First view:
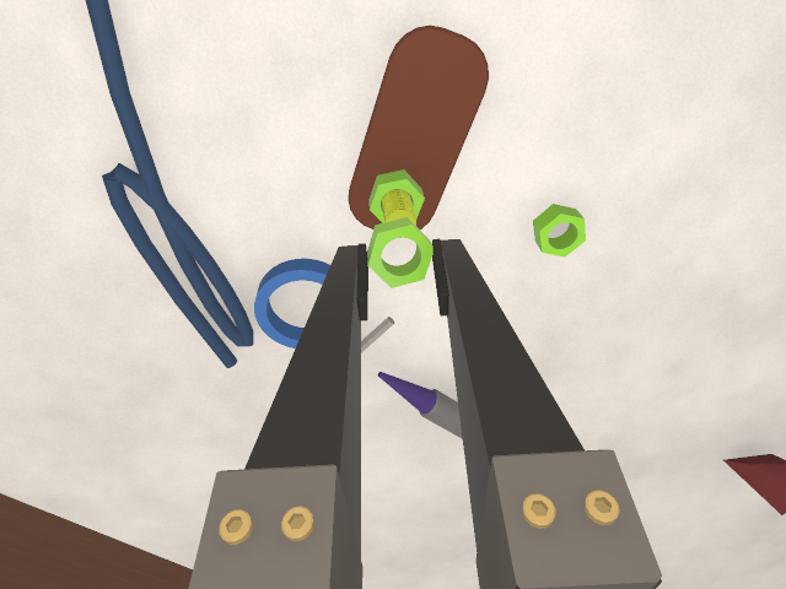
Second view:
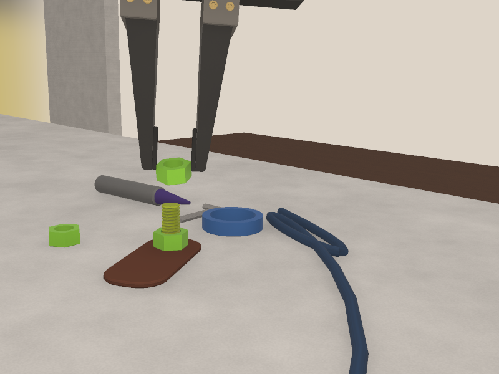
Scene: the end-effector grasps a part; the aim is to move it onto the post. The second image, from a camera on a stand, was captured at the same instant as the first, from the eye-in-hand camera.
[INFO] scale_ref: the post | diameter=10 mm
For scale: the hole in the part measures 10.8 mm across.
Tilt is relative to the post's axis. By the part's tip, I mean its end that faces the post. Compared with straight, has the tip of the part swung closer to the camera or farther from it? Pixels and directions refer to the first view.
farther

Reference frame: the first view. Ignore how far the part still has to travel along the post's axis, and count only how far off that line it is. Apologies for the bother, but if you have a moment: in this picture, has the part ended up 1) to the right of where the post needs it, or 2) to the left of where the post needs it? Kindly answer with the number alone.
2

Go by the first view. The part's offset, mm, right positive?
-2.1 mm

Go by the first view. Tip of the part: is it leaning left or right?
Left.

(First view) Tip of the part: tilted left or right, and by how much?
Left by 5°
